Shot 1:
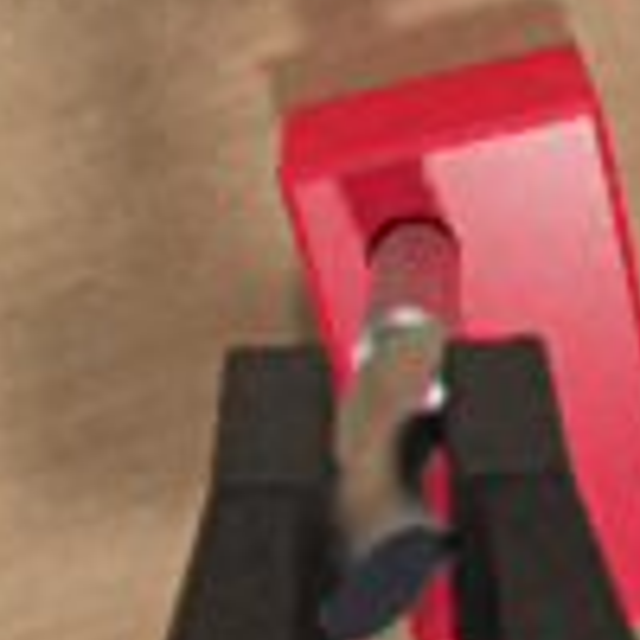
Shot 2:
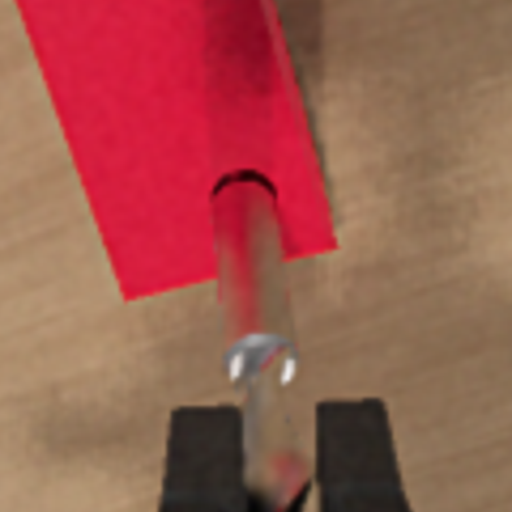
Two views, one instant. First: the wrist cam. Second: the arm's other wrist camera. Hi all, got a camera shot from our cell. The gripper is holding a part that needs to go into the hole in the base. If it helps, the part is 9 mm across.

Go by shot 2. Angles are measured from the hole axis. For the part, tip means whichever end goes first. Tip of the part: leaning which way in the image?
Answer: Left

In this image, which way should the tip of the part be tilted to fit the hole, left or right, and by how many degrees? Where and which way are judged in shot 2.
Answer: Right, 2 degrees
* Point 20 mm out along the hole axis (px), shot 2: (246, 256)
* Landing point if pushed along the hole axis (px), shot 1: (416, 258)
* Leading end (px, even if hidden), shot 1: (416, 266)
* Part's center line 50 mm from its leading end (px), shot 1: (401, 413)
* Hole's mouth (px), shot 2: (244, 200)
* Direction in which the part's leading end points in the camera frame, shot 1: [0.07, -0.38, 0.92]
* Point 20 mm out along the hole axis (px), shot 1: (418, 339)
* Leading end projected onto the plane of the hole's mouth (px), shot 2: (242, 200)

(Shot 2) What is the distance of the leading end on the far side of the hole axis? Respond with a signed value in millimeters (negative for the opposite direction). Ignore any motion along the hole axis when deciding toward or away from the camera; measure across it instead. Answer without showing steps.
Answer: 0.0

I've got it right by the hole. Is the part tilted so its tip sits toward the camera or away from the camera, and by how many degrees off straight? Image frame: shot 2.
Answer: Tip toward the camera, 9°

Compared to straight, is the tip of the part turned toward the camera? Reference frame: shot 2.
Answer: Yes
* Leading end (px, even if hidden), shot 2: (242, 205)
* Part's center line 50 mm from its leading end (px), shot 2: (270, 440)
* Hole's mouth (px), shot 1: (413, 258)
